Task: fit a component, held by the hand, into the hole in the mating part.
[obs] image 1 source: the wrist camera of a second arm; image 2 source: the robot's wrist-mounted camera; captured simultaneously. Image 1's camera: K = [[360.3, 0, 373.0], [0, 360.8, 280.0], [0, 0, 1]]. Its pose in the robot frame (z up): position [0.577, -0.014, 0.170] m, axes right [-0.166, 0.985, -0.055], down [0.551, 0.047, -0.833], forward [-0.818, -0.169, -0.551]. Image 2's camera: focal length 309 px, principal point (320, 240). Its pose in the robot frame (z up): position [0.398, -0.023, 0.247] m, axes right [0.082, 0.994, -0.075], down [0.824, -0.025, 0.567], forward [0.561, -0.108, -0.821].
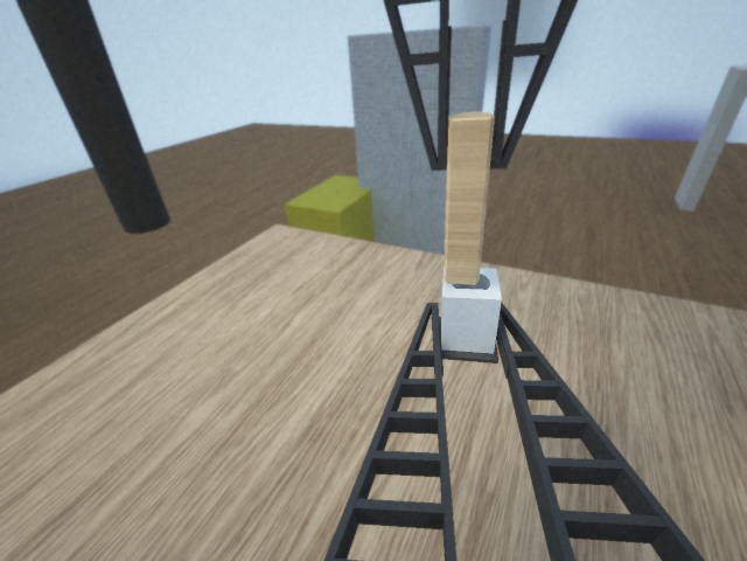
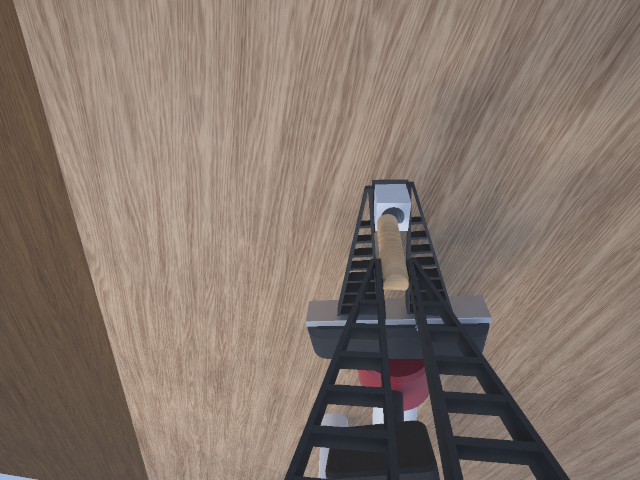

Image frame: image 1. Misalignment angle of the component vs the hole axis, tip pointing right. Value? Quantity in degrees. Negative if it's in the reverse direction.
0

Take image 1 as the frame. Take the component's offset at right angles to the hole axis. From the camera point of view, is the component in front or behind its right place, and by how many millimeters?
In front, 2 mm

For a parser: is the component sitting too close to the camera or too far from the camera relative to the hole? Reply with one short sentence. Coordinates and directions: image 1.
It is too close to the camera.

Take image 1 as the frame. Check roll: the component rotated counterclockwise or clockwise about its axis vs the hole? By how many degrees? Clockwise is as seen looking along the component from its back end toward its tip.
clockwise, 3 degrees

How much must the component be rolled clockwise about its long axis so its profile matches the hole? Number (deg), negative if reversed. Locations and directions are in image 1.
-3
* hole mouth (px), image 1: (470, 282)
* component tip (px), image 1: (461, 279)
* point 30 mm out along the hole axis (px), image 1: (478, 189)
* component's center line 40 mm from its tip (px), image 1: (469, 144)
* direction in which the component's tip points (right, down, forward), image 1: [0.08, 0.83, 0.55]
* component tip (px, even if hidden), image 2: (386, 222)
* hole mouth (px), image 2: (392, 217)
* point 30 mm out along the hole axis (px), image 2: (398, 252)
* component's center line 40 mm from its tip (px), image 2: (394, 274)
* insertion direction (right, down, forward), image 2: [0.10, -0.58, 0.81]
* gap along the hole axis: 2 mm
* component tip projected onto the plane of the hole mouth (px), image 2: (386, 220)
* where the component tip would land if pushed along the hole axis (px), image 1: (460, 285)
